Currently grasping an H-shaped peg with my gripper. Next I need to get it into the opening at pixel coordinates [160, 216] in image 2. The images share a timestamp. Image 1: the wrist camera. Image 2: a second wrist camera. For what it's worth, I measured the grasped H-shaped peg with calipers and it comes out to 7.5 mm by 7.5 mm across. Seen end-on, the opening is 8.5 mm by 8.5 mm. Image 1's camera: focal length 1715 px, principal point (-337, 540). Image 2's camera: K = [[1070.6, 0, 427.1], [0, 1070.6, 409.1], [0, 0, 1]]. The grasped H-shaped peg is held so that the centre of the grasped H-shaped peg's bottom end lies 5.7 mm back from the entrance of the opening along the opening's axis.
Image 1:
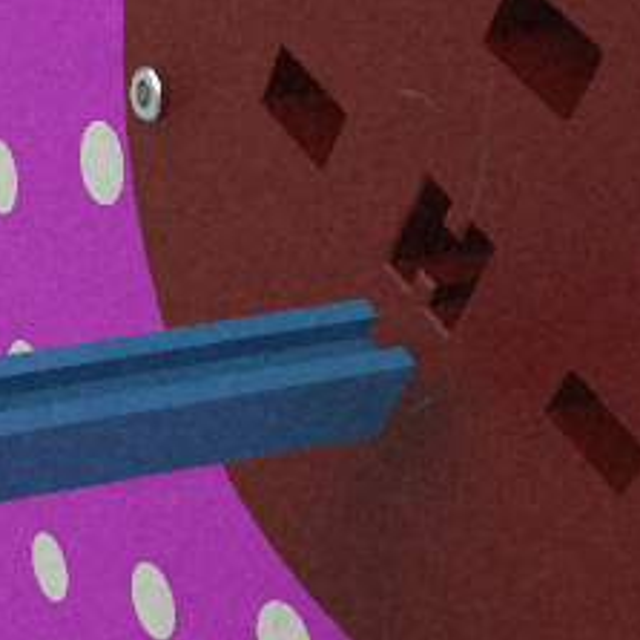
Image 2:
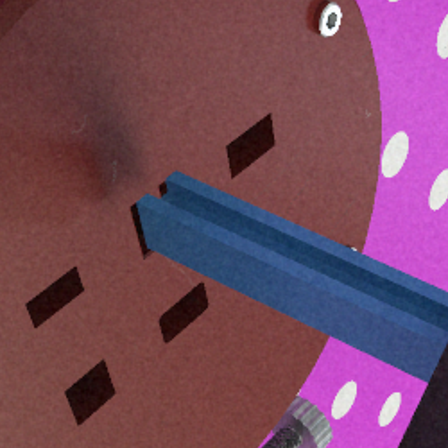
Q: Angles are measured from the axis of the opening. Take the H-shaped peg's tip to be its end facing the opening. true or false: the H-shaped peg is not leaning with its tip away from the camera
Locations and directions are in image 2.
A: true
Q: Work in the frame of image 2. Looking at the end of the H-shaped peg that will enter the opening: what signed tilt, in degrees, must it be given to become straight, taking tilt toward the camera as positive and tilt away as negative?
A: -2.4°
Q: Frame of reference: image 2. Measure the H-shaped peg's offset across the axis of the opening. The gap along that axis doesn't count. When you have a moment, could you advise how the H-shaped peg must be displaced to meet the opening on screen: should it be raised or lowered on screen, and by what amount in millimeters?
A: Lowered, 1 mm
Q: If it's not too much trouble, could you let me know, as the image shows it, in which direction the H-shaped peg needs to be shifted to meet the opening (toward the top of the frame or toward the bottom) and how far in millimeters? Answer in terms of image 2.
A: Toward the bottom of the frame, 1 mm
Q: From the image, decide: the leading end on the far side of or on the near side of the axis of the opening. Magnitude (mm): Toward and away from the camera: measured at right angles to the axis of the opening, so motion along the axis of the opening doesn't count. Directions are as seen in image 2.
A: near side, 8 mm
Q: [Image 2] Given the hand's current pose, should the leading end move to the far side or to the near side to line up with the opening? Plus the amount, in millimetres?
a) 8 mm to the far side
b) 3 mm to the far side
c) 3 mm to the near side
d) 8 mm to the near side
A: a
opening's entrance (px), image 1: (436, 256)
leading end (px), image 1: (371, 367)
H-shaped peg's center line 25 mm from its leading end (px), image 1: (78, 416)
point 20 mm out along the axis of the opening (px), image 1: (206, 302)
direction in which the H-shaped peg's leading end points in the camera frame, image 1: [0.96, -0.17, 0.23]
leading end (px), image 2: (161, 209)
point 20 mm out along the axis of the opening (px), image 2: (274, 271)
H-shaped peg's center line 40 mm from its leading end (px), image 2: (426, 332)
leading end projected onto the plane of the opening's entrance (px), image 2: (129, 193)
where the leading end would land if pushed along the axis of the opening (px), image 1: (433, 353)
